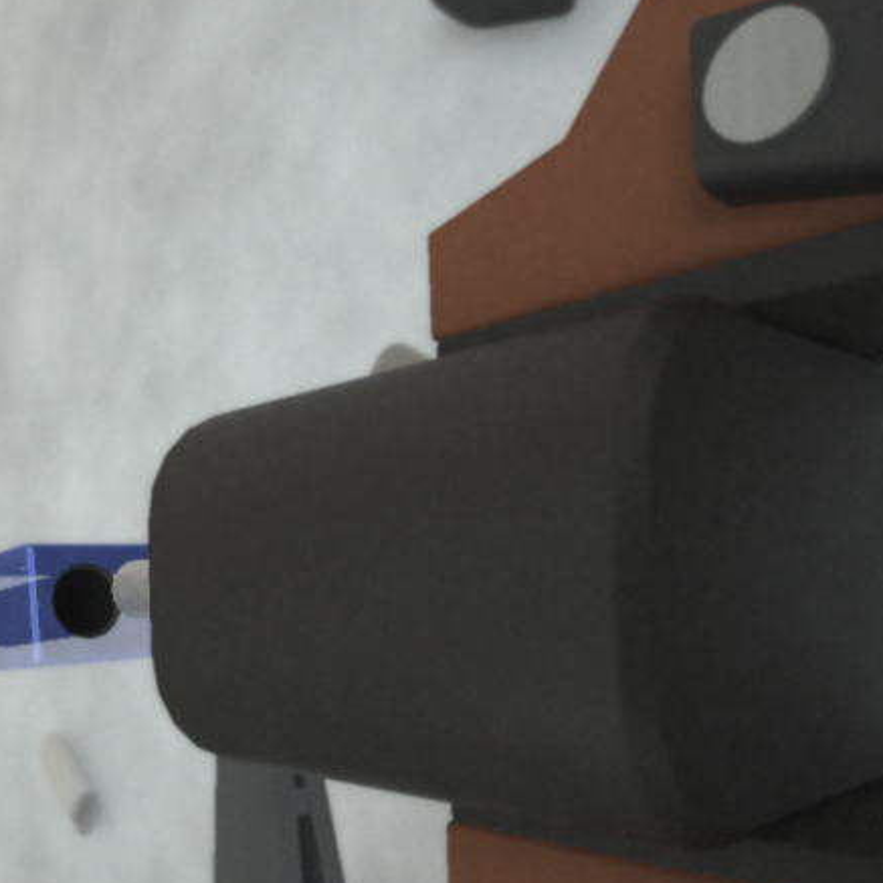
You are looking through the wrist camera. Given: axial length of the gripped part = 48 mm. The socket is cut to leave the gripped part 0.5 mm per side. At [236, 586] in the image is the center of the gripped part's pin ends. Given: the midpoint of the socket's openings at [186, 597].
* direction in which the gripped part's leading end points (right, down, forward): [-0.67, 0.03, 0.75]
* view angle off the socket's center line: 33.3 degrees
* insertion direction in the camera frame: [-0.66, 0.12, 0.74]
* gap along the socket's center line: 8 mm
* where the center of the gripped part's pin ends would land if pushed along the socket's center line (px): [186, 596]
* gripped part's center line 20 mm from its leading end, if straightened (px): [411, 553]
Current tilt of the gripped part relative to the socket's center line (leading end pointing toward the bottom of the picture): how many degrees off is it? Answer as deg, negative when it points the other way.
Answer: -5.4
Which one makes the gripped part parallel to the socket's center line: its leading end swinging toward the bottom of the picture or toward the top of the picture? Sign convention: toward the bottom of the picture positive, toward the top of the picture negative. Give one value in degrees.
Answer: +5.4
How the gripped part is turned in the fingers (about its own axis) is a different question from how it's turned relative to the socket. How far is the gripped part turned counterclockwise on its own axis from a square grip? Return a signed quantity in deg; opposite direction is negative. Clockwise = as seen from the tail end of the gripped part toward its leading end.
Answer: 0.0
